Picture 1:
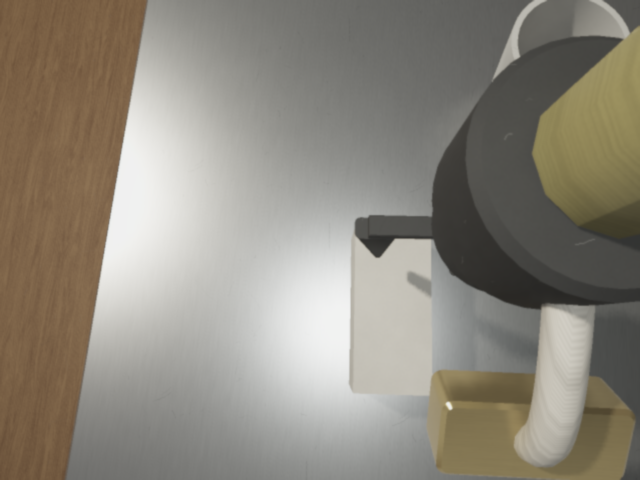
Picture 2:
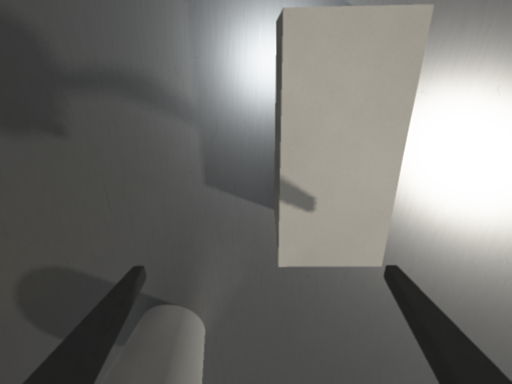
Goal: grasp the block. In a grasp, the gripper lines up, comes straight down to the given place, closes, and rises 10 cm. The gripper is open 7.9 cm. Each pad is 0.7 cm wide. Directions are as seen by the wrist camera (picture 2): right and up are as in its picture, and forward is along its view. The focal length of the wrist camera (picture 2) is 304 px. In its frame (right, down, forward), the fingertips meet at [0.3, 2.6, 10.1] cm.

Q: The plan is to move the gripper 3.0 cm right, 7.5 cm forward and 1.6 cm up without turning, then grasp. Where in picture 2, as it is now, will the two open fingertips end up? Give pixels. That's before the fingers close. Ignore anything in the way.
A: [244, 210] and [381, 209]

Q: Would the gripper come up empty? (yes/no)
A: no

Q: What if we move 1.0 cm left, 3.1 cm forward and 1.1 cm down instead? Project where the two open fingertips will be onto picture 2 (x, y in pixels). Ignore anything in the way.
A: [148, 277] and [330, 277]
